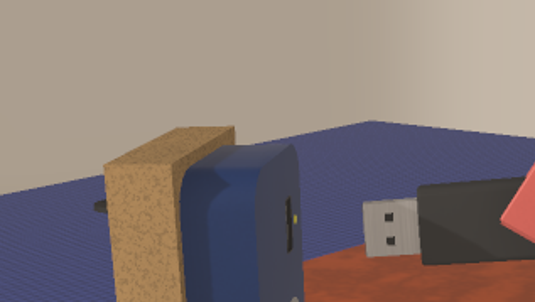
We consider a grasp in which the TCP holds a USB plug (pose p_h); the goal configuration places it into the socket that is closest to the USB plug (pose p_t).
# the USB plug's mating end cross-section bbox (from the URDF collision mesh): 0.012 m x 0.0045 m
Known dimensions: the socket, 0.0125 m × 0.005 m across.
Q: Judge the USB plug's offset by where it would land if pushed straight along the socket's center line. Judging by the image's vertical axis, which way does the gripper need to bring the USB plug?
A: Up
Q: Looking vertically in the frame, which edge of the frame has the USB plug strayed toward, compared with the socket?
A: The bottom edge
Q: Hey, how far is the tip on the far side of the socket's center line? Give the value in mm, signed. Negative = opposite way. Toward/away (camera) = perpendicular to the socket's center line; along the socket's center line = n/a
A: -0.6
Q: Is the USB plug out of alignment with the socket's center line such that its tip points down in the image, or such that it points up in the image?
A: Down
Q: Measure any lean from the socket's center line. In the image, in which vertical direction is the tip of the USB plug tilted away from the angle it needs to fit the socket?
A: Down
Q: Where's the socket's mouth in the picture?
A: (289, 224)
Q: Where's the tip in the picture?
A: (364, 229)
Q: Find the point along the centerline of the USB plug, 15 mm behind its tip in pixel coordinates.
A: (433, 224)
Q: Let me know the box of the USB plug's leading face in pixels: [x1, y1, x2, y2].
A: [361, 201, 367, 257]
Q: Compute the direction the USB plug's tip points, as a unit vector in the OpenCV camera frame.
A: [-0.96, 0.06, 0.27]
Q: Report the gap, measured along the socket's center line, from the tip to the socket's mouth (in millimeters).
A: 17.4
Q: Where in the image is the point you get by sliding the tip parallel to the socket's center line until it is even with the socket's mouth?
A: (288, 228)
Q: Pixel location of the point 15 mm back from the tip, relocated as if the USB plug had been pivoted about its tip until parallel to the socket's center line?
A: (433, 230)
